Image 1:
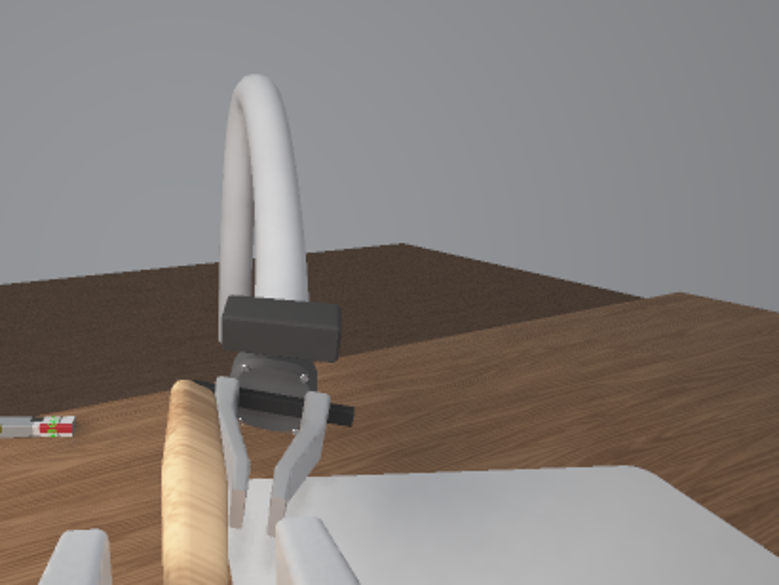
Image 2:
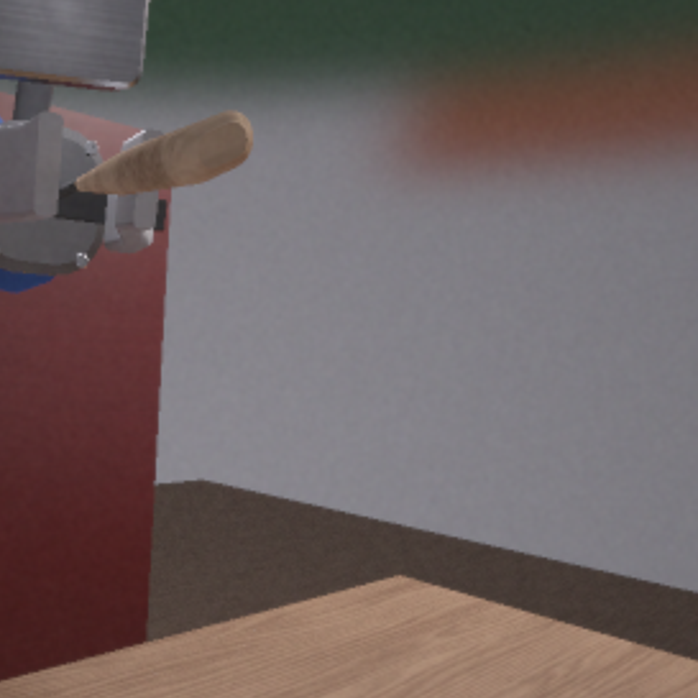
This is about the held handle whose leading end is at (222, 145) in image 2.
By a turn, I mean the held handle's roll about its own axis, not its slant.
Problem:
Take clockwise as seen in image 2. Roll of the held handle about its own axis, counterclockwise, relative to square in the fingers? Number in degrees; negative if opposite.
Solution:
+29

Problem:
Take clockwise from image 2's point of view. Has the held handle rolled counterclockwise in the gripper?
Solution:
yes
